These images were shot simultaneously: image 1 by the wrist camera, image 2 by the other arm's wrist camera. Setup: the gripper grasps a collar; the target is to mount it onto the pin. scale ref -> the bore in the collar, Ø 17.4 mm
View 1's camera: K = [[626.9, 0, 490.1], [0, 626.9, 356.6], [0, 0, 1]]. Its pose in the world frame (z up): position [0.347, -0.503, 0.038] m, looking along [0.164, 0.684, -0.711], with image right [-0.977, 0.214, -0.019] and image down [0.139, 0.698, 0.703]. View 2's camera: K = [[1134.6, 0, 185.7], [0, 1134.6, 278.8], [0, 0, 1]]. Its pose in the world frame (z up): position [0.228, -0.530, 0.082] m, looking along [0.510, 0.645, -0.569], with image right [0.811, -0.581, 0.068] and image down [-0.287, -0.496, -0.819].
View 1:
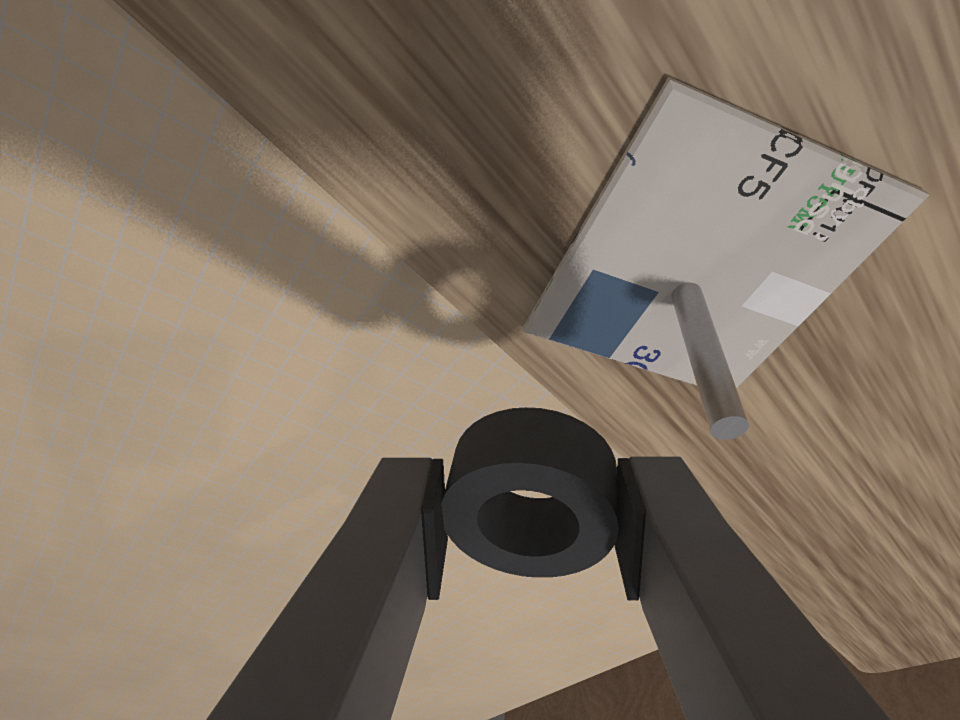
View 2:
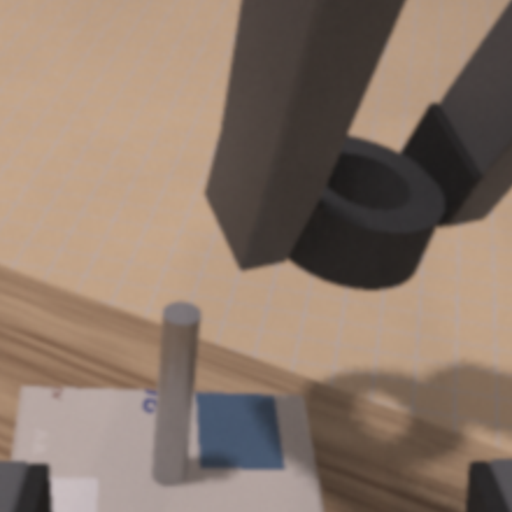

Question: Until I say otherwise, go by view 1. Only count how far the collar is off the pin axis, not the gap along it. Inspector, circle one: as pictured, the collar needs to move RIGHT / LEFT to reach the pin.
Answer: Right
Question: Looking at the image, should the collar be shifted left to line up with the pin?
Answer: No
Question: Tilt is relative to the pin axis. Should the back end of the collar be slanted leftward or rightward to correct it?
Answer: It should be slanted rightward.
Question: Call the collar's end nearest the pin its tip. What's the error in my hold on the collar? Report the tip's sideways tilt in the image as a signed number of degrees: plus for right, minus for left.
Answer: 5°
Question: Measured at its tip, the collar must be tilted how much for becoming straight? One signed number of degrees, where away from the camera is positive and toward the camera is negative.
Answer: -9°
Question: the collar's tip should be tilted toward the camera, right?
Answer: yes
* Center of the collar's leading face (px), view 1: x=534, y=466
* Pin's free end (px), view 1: x=729, y=428
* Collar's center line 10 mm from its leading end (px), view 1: x=529, y=509
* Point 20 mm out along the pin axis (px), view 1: x=761, y=527
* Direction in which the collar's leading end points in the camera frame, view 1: [0.14, -0.60, 0.79]
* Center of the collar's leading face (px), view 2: x=341, y=238
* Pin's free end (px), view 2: x=182, y=313
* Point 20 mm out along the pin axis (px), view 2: x=190, y=213
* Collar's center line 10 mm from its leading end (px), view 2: x=358, y=195
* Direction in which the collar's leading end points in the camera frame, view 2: [-0.23, 0.76, 0.61]
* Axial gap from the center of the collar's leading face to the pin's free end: 4.0 mm
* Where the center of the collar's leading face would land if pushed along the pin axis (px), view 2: x=338, y=256
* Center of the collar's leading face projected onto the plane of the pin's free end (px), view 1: x=533, y=449
